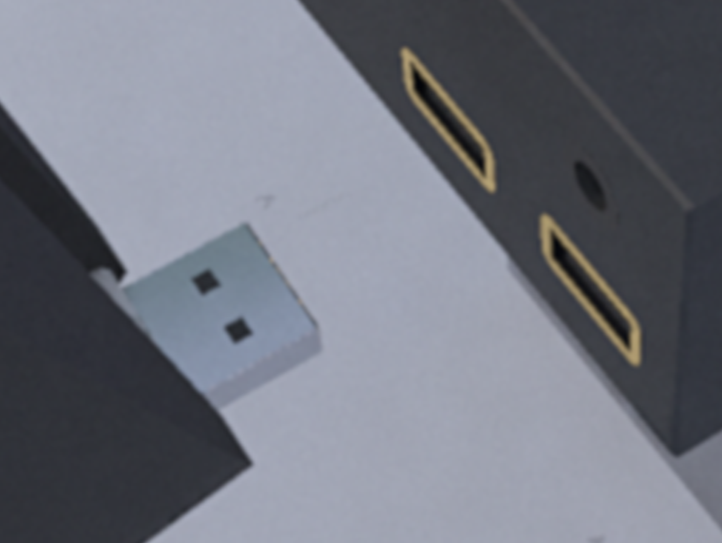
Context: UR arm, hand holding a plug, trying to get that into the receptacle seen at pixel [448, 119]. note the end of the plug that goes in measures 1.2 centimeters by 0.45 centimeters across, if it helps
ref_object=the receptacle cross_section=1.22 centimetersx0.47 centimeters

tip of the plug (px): (285, 285)
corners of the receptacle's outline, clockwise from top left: (409, 58), (485, 148), (487, 181), (413, 92)
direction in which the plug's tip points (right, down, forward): [0.83, -0.50, 0.24]
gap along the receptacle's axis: 22 mm
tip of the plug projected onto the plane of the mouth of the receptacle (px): (506, 163)
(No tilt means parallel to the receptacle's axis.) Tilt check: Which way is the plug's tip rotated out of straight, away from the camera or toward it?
The tip is rotated 3° toward the camera.
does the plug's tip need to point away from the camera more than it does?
yes
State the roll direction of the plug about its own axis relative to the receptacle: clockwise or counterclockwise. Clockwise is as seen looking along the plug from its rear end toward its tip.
clockwise
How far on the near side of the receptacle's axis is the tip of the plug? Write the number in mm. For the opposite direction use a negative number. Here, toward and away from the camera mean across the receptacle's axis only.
+8
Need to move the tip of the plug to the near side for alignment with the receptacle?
no
